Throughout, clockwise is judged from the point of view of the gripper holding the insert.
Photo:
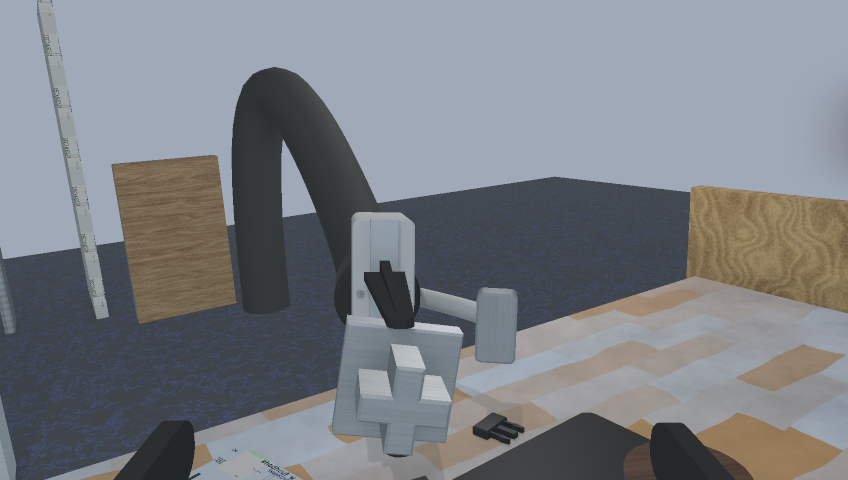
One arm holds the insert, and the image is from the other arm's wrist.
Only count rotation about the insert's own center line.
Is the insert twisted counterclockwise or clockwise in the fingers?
Counterclockwise
